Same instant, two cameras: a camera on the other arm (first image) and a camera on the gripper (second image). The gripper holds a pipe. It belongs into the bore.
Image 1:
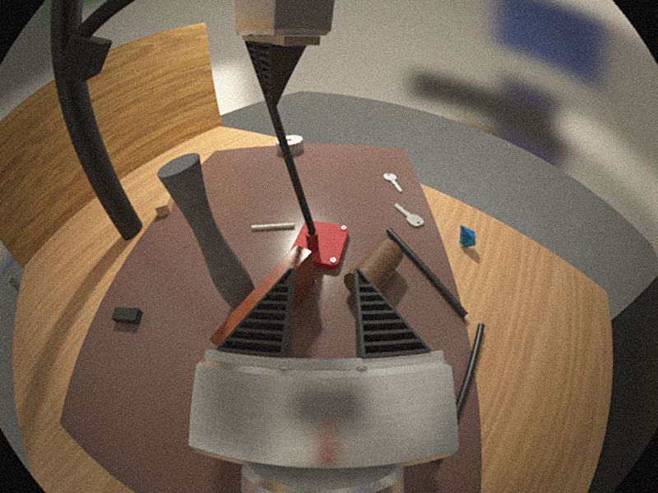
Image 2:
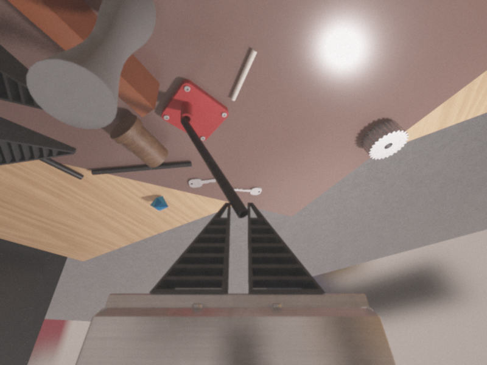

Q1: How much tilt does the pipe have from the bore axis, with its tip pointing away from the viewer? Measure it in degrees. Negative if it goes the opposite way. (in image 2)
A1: 10

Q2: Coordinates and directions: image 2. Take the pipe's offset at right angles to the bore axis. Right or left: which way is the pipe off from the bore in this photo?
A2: It's off to the left.

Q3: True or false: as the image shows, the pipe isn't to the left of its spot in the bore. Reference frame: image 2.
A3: False

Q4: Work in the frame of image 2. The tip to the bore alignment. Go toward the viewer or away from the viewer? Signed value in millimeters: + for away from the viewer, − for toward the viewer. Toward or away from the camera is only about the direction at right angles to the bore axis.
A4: -1

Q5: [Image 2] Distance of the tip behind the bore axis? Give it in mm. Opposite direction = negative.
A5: 1

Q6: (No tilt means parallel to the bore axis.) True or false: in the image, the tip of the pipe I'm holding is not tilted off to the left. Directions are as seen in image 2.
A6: False
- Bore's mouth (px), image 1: [311, 232]
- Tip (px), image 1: [312, 231]
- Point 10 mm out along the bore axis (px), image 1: [310, 224]
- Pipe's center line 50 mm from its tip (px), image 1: [296, 182]
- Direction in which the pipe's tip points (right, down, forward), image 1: [0.25, 0.81, 0.53]
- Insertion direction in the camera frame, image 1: [0.02, 0.68, 0.73]
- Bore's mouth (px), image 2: [186, 119]
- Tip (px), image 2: [184, 121]
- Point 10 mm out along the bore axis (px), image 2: [186, 124]
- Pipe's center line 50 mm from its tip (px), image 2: [200, 147]
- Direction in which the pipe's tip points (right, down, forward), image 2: [-0.46, -0.62, 0.63]
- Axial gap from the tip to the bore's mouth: 3 mm
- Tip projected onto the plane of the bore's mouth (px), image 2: [184, 119]
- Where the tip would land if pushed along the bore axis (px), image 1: [312, 234]
